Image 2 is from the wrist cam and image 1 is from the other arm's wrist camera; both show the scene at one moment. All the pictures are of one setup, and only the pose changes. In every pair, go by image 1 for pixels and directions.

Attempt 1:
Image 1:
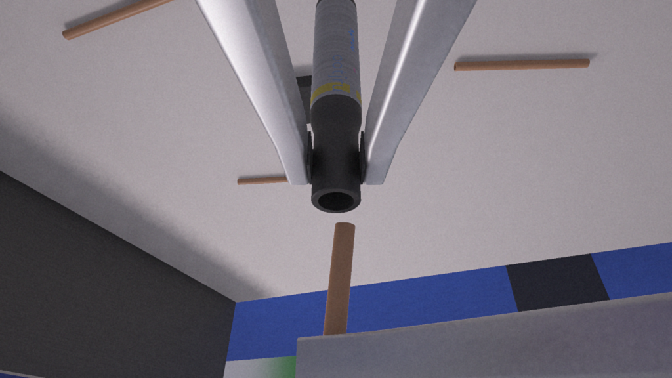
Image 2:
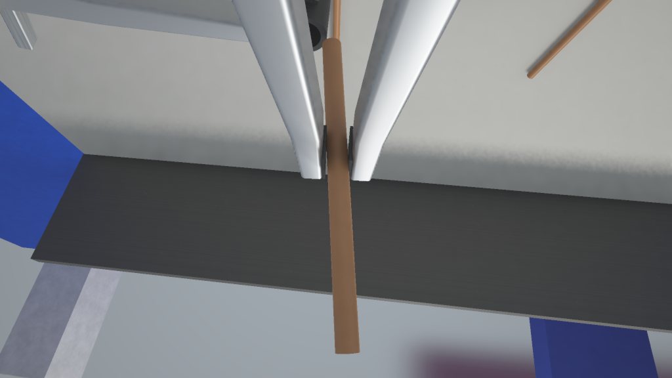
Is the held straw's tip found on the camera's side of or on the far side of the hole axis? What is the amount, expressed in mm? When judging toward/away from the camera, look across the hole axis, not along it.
Far side, 11.0 mm

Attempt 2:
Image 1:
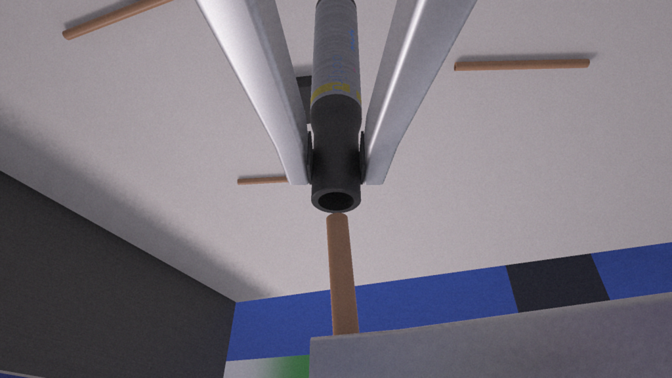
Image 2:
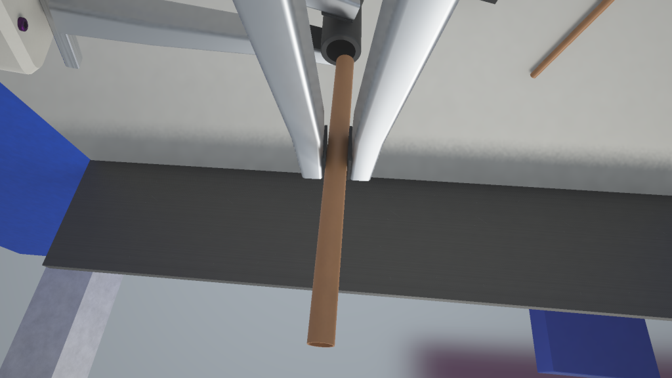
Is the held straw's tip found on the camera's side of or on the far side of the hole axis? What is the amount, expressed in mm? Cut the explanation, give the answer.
Far side, 2.1 mm
